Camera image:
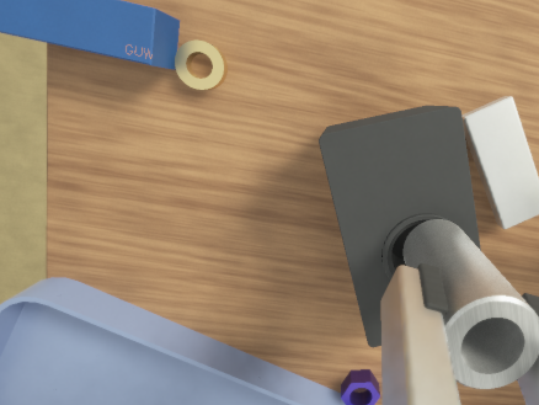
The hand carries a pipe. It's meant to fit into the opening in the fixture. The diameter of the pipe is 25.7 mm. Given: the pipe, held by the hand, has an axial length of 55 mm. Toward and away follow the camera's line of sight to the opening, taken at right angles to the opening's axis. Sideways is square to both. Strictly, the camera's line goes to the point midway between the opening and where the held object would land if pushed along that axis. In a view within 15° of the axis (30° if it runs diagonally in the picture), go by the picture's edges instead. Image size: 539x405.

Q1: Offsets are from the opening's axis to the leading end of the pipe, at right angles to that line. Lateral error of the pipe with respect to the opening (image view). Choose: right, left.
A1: Right
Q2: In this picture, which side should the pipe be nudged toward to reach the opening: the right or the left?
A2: It should be nudged toward the left.
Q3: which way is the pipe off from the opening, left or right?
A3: right
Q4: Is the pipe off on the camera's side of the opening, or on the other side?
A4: the camera's side
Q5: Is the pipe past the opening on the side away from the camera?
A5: No
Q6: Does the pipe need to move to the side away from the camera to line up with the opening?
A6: Yes
